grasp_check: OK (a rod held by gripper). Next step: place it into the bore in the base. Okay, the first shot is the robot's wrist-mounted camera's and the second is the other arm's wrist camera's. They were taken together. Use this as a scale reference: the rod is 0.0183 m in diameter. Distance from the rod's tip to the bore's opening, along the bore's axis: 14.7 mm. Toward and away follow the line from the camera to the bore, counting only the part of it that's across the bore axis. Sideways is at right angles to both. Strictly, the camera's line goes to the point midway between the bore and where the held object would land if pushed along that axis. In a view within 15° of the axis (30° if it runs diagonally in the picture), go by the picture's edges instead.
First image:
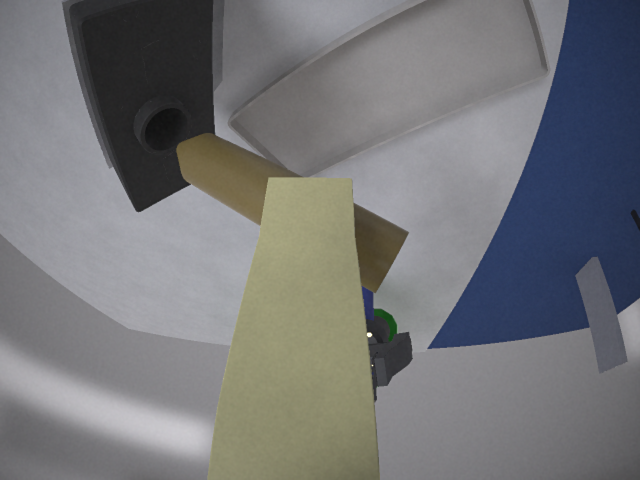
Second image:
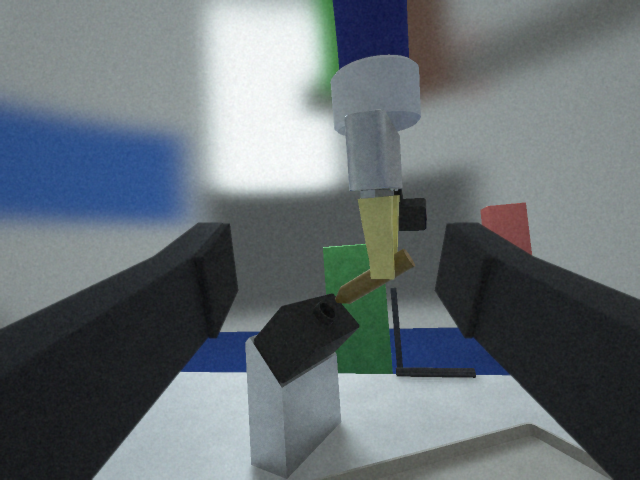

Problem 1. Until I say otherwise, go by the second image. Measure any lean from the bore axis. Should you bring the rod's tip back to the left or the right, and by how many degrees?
The right, 15°
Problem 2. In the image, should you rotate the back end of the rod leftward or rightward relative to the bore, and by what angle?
Leftward, 15°
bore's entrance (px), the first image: [166, 129]
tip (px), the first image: [181, 148]
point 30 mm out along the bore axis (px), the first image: [201, 171]
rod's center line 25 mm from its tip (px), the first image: [230, 174]
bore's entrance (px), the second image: [327, 310]
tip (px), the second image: [336, 300]
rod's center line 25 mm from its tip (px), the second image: [357, 288]
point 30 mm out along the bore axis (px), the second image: [346, 289]
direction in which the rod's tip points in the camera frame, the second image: [-0.76, 0.54, 0.36]
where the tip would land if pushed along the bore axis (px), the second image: [327, 310]
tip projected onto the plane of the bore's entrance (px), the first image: [166, 129]
